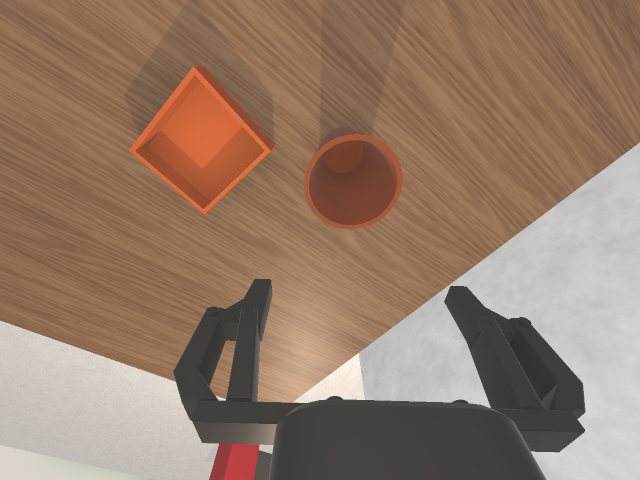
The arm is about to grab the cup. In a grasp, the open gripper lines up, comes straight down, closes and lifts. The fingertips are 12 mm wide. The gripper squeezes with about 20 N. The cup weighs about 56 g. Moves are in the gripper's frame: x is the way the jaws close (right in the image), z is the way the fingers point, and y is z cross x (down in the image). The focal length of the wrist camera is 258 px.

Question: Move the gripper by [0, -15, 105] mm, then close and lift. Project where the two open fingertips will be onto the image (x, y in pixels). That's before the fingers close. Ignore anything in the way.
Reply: [292, 188] and [400, 192]

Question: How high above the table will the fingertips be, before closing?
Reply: 58 mm

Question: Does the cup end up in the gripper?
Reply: Yes.

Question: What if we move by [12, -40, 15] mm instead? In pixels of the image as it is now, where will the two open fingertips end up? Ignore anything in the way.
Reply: [297, 206] and [484, 213]

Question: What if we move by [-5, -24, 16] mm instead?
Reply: [265, 232] and [439, 239]
